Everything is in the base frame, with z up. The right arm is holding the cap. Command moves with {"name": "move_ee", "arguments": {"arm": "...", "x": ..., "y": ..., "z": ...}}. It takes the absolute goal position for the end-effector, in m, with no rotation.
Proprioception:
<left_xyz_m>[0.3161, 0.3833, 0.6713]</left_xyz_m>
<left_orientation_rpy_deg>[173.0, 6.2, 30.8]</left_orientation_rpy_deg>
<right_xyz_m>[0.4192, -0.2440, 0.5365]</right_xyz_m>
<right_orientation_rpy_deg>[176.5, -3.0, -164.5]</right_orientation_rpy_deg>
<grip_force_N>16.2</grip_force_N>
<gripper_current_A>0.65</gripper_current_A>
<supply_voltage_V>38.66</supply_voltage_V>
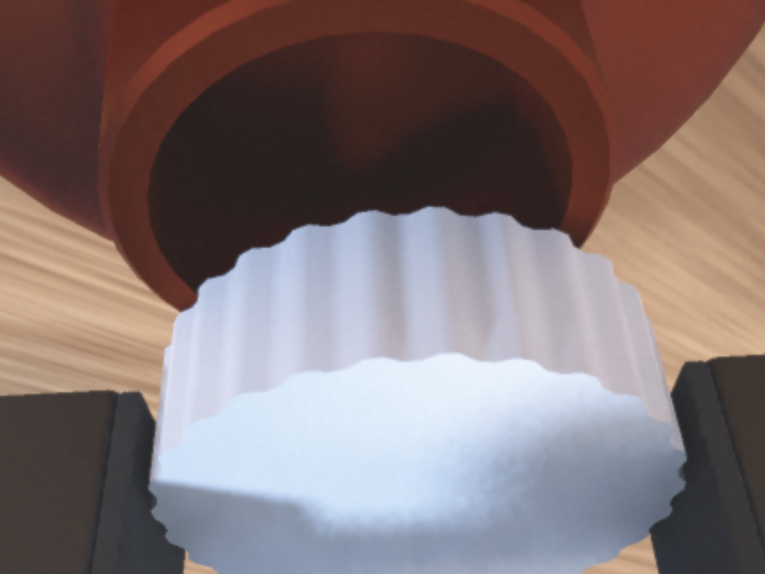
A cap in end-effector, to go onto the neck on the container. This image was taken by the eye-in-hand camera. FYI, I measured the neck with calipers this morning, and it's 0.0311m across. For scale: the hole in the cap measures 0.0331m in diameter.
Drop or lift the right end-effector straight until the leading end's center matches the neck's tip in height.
{"name": "move_ee", "arguments": {"arm": "right", "x": 0.4192, "y": -0.2440, "z": 0.5349}}

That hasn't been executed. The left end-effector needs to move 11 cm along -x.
{"name": "move_ee", "arguments": {"arm": "left", "x": 0.2061, "y": 0.3833, "z": 0.6713}}
